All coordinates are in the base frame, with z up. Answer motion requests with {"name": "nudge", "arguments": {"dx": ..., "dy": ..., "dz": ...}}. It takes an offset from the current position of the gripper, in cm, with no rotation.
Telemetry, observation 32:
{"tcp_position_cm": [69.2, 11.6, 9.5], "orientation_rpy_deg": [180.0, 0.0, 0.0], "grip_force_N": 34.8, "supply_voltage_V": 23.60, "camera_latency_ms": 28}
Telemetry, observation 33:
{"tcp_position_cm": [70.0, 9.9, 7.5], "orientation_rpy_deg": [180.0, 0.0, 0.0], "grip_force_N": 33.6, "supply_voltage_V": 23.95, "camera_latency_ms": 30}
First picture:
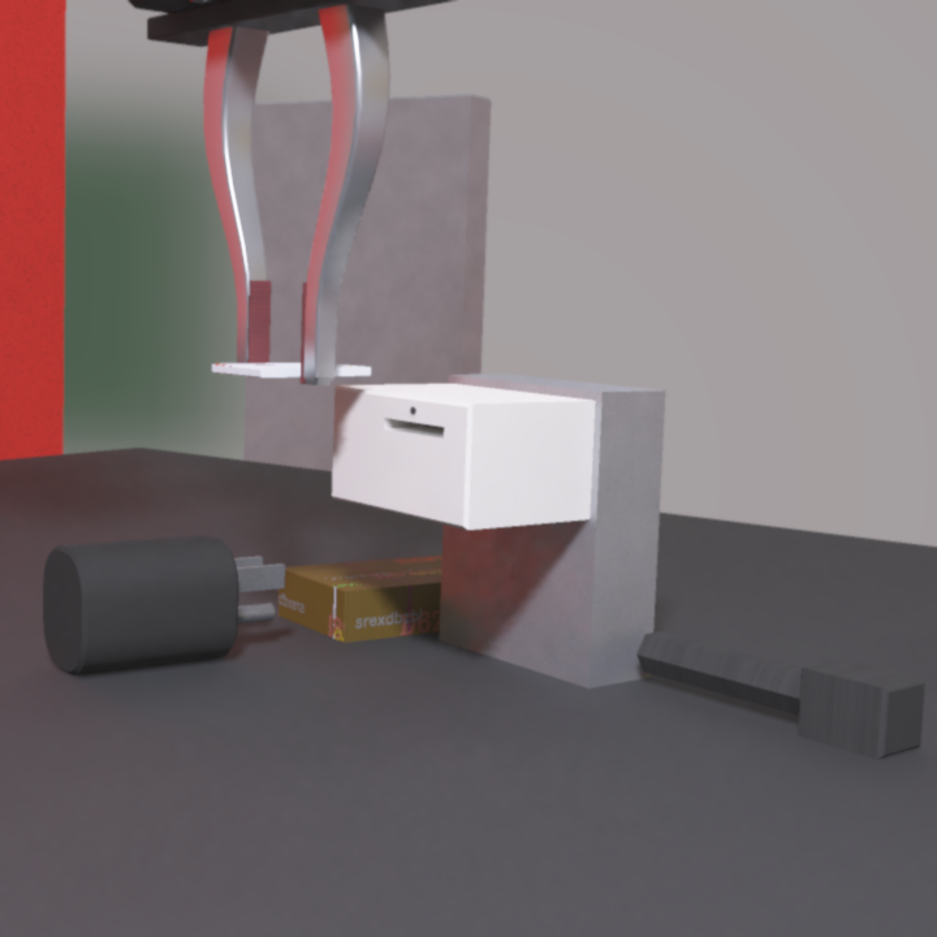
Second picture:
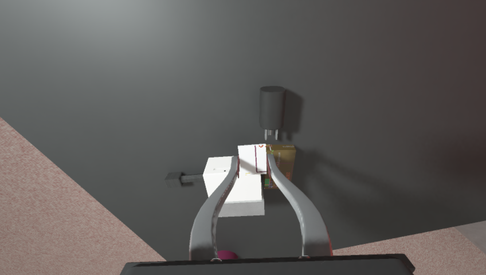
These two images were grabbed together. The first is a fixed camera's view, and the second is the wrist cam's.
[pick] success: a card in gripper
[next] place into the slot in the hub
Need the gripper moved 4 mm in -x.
{"name": "nudge", "arguments": {"dx": -0.4, "dy": 0.0, "dz": 0.0}}
